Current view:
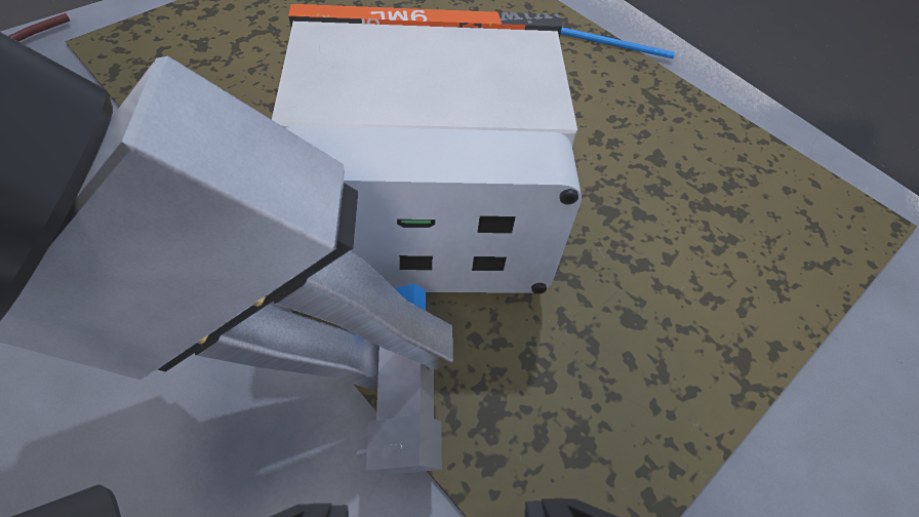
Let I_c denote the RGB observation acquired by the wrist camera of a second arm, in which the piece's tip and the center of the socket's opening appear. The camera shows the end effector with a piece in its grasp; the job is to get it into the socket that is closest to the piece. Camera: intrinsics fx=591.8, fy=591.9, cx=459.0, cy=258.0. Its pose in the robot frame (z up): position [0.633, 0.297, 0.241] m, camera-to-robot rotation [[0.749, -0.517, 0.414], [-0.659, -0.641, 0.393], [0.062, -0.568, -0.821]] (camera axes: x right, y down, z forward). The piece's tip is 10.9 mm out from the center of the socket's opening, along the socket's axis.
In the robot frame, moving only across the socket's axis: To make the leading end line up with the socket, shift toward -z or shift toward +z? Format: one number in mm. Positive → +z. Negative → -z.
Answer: 4.0
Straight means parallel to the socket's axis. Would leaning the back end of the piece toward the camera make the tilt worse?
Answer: No
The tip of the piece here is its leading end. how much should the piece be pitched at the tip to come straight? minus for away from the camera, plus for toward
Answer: -8°
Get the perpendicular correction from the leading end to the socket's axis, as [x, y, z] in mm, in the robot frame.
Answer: [2.5, -2.1, 4.0]
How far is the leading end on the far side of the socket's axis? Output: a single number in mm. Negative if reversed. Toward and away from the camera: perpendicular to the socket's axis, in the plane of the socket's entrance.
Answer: 4.0
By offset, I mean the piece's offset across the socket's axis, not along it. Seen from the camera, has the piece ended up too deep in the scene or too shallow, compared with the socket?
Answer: Too deep
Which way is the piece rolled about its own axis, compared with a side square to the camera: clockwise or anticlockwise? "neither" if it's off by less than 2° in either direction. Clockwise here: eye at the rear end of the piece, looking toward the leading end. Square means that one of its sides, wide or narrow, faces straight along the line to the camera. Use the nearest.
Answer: Anticlockwise
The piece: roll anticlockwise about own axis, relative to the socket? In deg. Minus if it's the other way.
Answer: 33
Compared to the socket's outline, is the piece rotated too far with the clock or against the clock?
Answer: against
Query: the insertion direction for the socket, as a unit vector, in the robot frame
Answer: [0.64, 0.77, 0.00]
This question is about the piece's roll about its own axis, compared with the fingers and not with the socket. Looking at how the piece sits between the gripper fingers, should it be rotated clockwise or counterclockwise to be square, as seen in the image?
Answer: Counterclockwise
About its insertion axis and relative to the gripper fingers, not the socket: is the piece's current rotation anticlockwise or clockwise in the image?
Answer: clockwise
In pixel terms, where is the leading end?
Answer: (407,289)
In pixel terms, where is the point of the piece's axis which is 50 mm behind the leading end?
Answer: (405,410)
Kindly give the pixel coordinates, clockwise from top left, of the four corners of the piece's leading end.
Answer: (390,289), (413,283), (424,290), (401,295)
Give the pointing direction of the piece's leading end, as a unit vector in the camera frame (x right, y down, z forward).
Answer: [-0.02, -0.90, 0.44]
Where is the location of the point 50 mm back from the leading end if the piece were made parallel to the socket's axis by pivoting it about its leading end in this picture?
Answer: (404,404)
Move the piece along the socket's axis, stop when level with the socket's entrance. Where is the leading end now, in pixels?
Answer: (408,268)
